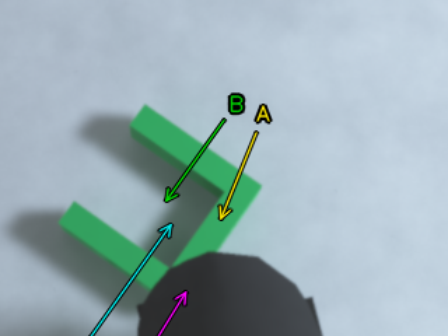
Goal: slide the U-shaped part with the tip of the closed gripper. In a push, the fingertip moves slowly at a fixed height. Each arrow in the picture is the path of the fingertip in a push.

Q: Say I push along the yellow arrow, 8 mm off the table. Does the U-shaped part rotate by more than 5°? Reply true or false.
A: true
